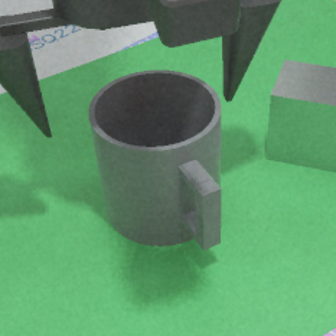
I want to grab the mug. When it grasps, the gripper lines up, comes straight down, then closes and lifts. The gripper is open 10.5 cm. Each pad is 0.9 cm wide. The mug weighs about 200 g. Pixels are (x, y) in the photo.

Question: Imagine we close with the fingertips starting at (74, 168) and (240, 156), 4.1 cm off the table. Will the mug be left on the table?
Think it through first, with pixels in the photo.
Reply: Way in: clear.
The fingers overlap it by 3.8 cm from their tips.
Width at the pads: 7.7 cm
Once gripped, the pads press on it head-on.
Weight: about 200 g
Center of mass: (164, 171), 0.5 cm horizontally from the middle of where it's gripped
The pads can hold that.
Answer: No
